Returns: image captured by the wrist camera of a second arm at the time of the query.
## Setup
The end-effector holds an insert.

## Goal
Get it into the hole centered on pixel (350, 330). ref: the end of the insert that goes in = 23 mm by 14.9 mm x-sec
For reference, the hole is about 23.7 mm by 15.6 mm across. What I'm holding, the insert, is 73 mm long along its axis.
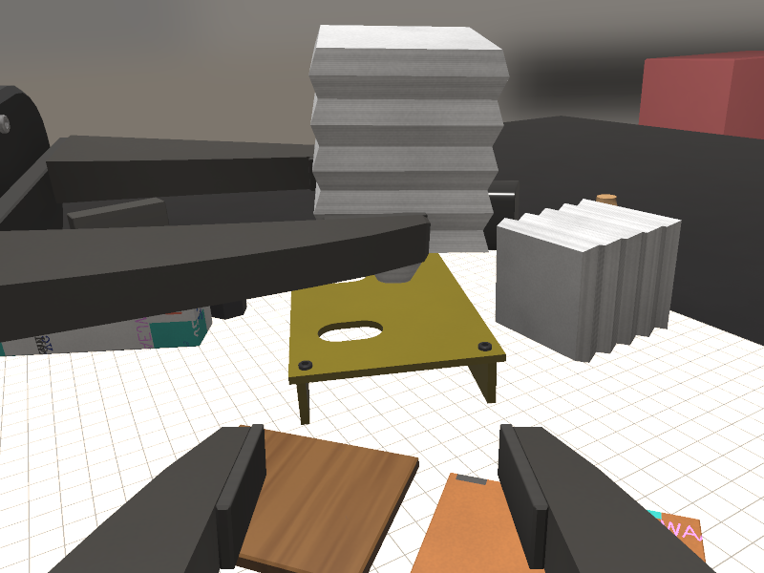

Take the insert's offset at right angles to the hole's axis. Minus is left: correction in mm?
-16.0 mm
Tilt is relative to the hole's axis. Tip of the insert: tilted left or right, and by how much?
Left by 4°
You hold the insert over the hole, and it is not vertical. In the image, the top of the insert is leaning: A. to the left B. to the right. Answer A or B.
B
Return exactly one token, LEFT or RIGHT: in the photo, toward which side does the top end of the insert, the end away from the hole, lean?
RIGHT
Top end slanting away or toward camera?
toward
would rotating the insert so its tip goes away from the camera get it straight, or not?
no
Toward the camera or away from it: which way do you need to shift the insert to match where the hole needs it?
Away
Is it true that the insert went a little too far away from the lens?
No
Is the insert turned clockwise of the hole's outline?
Yes.
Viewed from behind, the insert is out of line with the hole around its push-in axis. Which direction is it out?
Clockwise
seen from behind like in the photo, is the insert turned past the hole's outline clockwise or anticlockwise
clockwise
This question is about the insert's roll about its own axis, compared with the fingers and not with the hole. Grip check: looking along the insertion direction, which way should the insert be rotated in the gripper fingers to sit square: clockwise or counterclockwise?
Counterclockwise
